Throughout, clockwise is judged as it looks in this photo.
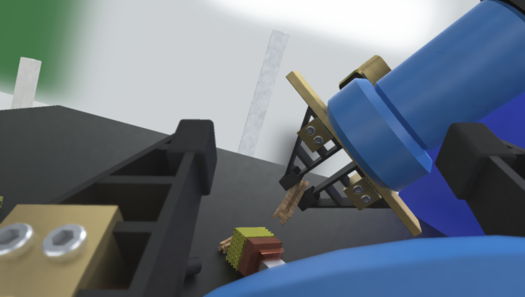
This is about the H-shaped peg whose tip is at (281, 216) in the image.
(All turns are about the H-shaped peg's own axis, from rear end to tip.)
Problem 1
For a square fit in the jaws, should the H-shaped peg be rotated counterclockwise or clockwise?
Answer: clockwise

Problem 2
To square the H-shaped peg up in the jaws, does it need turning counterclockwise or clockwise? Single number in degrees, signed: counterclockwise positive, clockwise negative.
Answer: -12
